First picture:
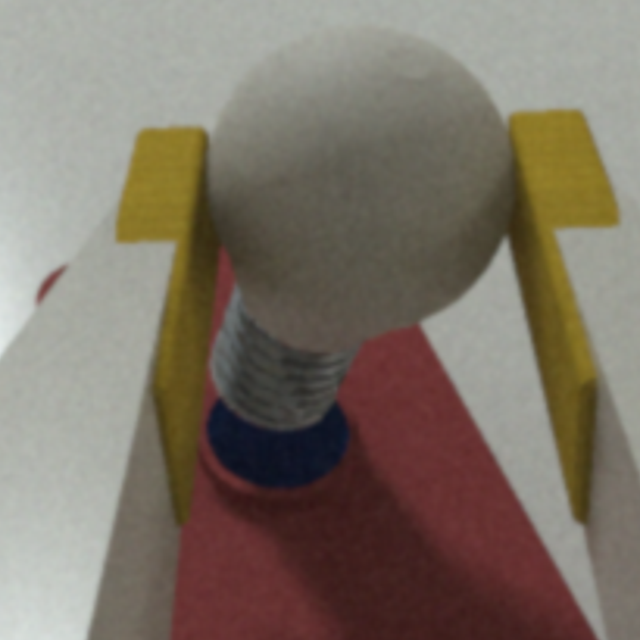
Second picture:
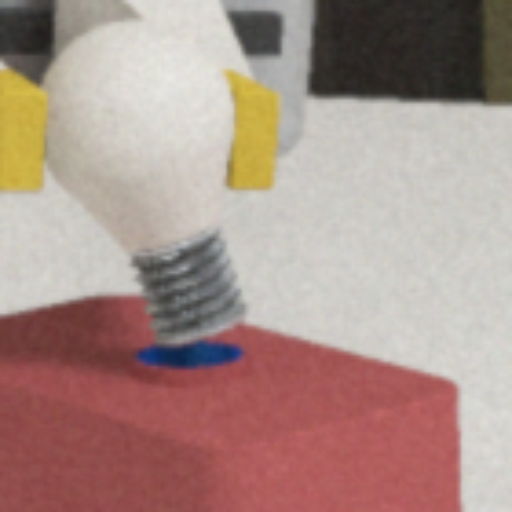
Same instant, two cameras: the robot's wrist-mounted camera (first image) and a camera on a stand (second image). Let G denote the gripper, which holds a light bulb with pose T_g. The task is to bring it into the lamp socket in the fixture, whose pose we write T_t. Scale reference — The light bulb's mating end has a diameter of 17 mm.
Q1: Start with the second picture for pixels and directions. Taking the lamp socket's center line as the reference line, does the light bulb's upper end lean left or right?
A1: Left

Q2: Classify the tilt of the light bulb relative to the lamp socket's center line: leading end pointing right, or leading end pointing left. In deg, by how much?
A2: 15° right

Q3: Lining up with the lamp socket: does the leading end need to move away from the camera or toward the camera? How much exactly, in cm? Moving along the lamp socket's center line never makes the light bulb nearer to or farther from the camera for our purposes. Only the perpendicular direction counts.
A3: 0.33 cm away
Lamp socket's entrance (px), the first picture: (277, 428)
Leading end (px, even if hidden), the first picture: (271, 375)
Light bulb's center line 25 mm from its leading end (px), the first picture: (326, 248)
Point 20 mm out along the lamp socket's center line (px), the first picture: (280, 313)
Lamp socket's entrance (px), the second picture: (190, 354)
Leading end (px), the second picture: (202, 328)
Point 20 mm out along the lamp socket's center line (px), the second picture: (185, 238)
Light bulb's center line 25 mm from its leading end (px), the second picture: (156, 188)
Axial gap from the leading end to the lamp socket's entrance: 0.52 cm
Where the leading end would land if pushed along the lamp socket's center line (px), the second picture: (203, 359)
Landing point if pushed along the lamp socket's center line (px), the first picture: (271, 404)

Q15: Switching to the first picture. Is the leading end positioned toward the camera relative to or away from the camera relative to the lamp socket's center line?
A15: Away

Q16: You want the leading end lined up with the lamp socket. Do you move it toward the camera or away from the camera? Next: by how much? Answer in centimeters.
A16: 0.38 cm toward
